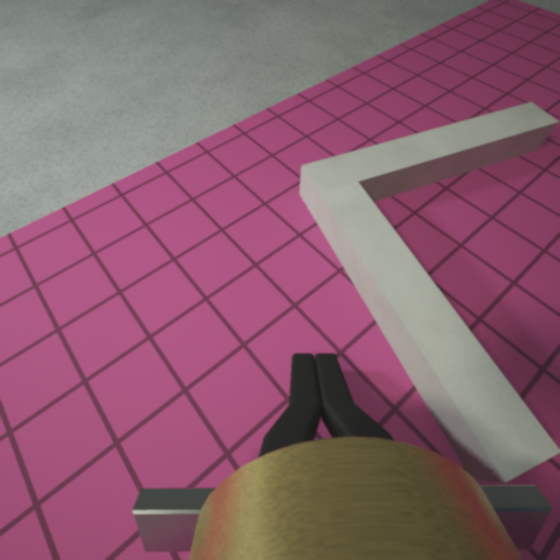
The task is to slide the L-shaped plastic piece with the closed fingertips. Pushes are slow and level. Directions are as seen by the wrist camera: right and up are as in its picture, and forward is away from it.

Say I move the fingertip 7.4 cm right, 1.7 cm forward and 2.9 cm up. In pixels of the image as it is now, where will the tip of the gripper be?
[467, 292]

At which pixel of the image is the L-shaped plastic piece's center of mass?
[420, 213]

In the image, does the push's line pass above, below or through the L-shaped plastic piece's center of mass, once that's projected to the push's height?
Below it

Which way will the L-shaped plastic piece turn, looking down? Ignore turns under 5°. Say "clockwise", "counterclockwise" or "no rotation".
counterclockwise

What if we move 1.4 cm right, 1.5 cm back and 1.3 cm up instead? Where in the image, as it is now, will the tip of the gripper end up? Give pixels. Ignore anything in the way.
[354, 339]

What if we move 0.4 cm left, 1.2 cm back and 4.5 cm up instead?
[307, 251]
